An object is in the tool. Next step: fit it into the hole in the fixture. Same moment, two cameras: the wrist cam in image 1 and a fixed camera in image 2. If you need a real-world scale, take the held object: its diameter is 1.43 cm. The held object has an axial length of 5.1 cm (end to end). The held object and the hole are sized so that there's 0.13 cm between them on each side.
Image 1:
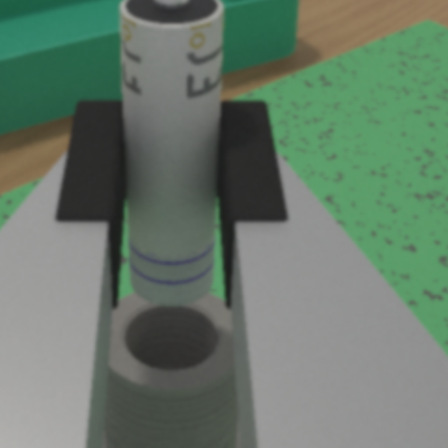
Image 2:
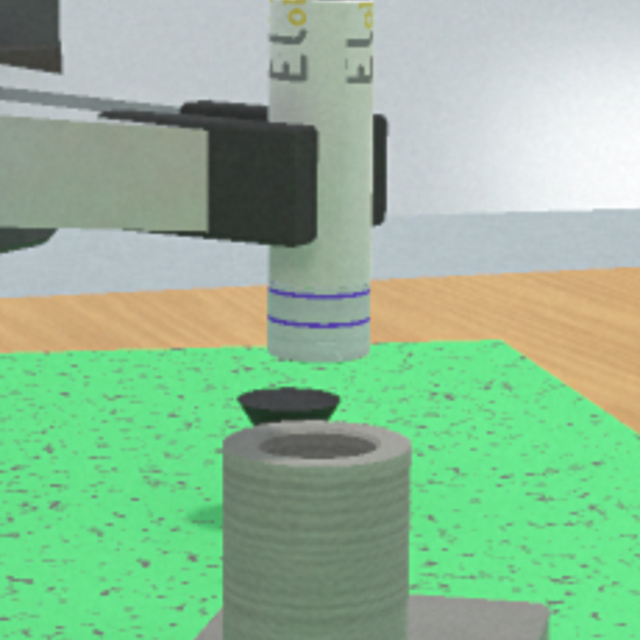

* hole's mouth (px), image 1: (171, 333)
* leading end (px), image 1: (171, 279)
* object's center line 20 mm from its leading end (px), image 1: (171, 182)
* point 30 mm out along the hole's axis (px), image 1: (172, 198)
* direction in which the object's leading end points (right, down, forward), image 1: [0.00, 0.83, 0.55]
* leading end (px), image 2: (318, 354)
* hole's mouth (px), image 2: (317, 442)
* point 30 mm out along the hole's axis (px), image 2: (319, 235)
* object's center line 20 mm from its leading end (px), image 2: (320, 214)
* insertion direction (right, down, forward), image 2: [-0.05, 0.97, 0.23]
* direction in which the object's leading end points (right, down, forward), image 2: [-0.05, 0.97, 0.23]
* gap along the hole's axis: 13.0 mm
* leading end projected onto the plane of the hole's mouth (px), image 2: (317, 442)
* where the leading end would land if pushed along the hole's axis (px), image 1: (171, 333)
